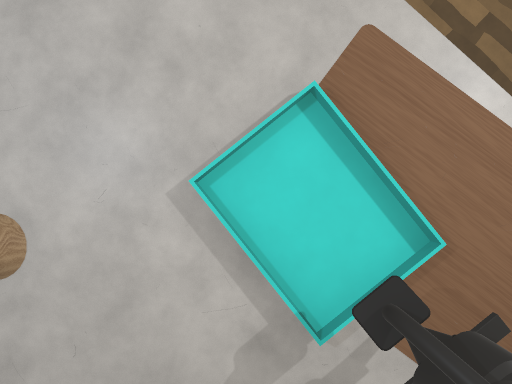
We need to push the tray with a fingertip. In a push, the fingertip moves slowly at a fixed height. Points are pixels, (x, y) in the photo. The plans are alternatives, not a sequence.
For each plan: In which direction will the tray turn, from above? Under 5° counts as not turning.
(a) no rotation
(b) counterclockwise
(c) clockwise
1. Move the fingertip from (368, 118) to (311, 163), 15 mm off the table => b
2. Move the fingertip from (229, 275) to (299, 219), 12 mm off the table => a
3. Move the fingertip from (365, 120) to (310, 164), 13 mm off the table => b
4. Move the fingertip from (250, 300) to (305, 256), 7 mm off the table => b
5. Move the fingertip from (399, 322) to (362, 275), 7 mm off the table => a
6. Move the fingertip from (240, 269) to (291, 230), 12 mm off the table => a
